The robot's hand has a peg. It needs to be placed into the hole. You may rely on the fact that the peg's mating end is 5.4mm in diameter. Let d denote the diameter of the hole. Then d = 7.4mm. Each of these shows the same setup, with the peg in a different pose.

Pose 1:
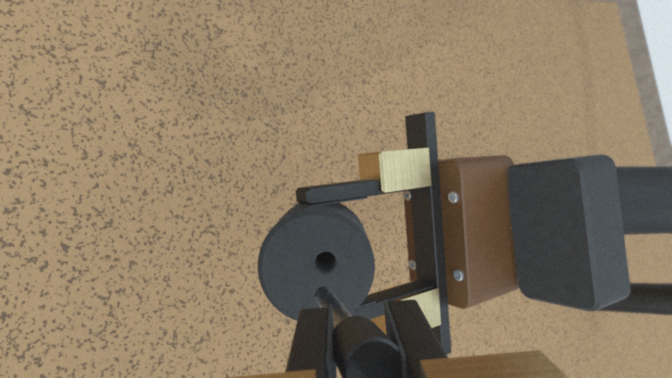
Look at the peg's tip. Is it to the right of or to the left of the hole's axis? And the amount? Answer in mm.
0 mm
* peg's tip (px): [323, 295]
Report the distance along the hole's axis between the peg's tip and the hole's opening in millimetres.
Hard to tell from nearly end-on: about 12 to 28 mm. A look from the side would help.

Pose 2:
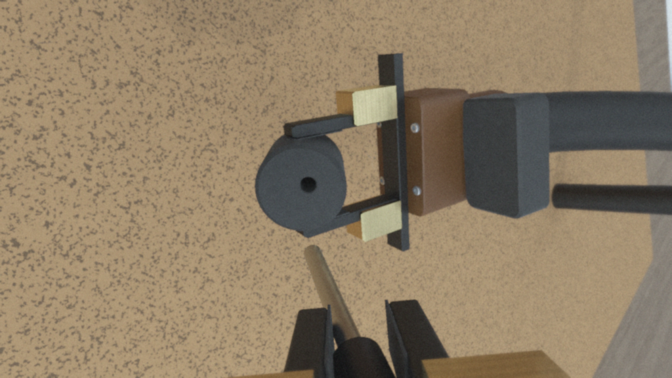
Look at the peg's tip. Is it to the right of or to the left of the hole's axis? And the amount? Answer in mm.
right, 4 mm
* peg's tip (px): [312, 253]
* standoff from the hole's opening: 67 mm

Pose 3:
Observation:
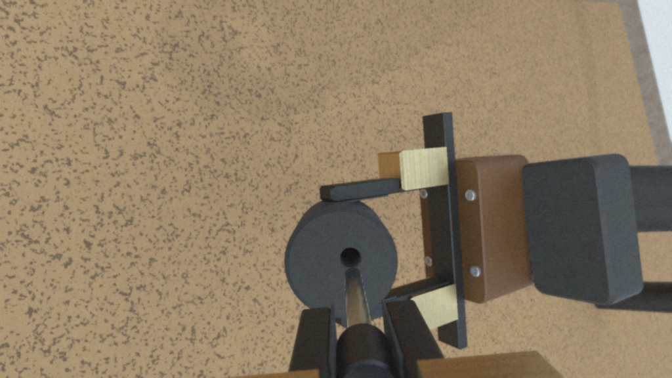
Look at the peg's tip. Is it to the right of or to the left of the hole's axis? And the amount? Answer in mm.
0 mm
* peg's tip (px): [352, 276]
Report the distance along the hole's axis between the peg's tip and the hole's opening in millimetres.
Hard to tell from nearly end-on: about 16 to 33 mm. A look from the side would help.

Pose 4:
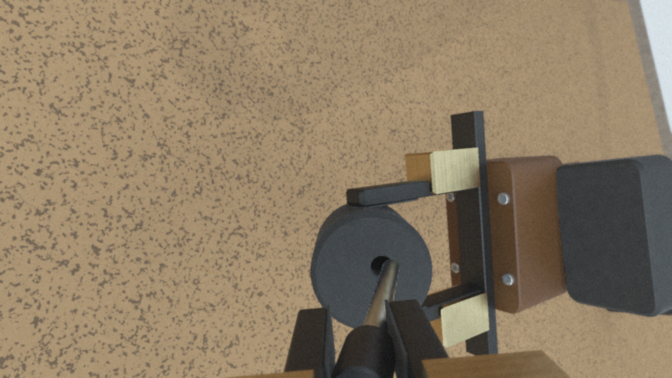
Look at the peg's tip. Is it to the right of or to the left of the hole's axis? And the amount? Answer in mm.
right, 1 mm
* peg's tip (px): [390, 268]
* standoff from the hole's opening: 14 mm

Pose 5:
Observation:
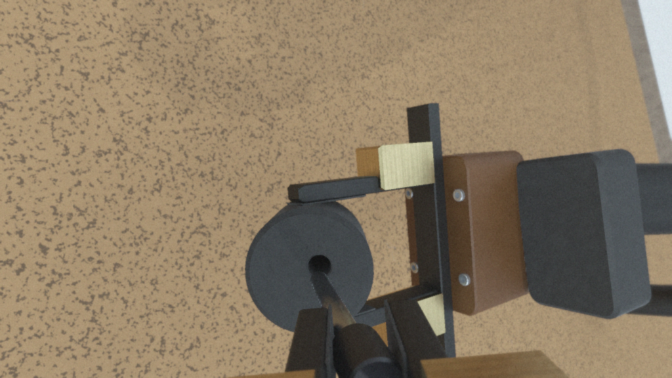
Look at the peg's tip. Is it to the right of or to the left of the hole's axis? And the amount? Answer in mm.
0 mm
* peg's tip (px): [319, 279]
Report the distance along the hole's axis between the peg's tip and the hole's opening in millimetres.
Hard to tell from nearly end-on: about 0 to 13 mm. A look from the side would help.

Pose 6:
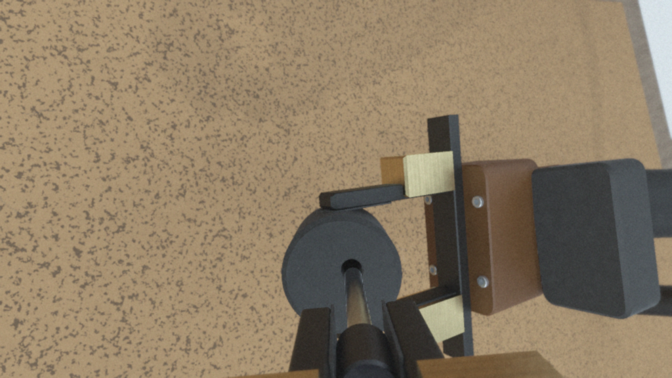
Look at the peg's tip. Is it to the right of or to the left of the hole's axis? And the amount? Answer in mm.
0 mm
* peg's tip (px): [352, 276]
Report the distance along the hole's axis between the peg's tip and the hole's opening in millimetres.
Hard to tell from nearly end-on: about 7 to 23 mm. A look from the side would help.

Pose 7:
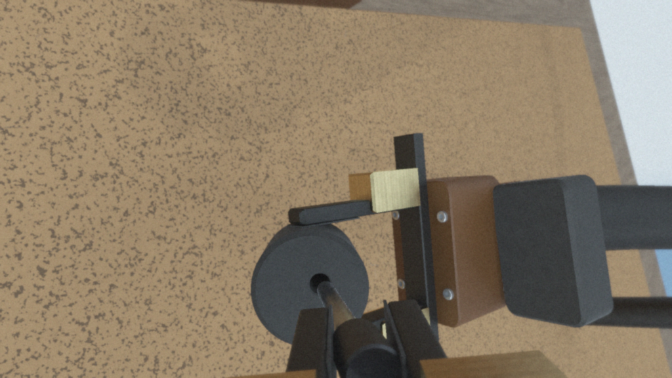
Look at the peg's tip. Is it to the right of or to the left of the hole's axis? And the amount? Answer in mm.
right, 1 mm
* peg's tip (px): [325, 289]
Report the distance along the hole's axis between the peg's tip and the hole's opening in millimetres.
Hard to tell from nearly end-on: about 10 to 27 mm. A look from the side would help.

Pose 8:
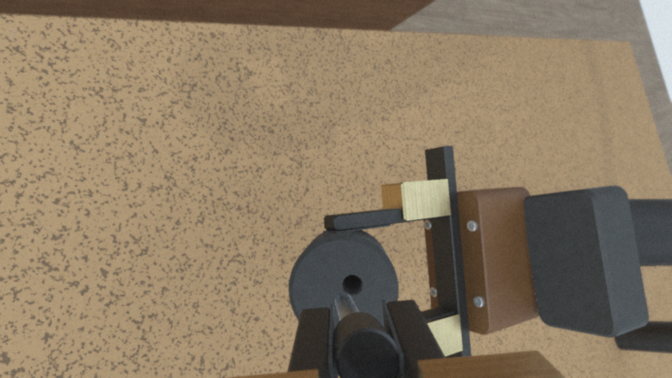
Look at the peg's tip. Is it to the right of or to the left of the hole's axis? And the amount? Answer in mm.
left, 3 mm
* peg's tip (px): [343, 301]
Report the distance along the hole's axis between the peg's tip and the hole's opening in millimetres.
Hard to tell from nearly end-on: about 21 to 38 mm. A look from the side would help.
